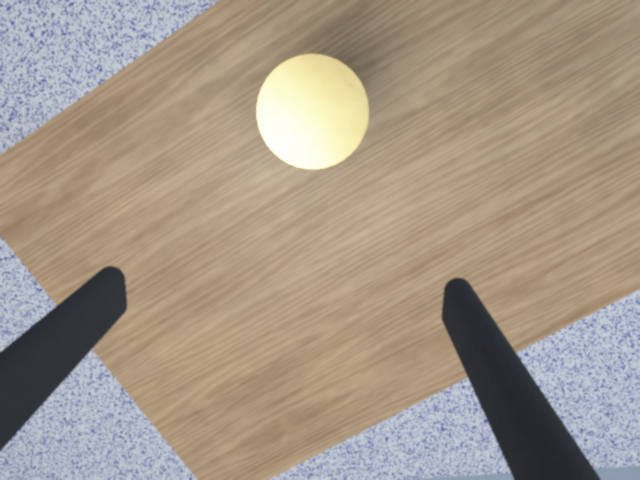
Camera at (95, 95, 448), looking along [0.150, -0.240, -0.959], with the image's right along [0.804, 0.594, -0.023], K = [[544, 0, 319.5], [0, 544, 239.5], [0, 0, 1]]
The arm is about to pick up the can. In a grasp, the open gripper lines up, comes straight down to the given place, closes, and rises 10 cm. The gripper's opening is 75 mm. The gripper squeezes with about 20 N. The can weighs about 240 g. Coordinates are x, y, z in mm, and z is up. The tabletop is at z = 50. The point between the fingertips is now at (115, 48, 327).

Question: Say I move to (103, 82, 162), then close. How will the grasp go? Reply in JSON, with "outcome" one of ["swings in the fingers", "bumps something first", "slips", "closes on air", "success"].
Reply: {"outcome": "success"}

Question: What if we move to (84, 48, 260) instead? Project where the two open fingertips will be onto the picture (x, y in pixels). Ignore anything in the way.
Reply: (122, 169) and (336, 175)

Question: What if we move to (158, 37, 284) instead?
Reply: (268, 341) and (495, 349)

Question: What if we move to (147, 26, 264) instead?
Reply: (232, 318) and (435, 325)

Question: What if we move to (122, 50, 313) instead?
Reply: (171, 279) and (453, 289)

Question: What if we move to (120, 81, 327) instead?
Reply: (221, 191) and (553, 202)

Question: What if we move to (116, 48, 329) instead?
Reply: (127, 294) and (445, 305)
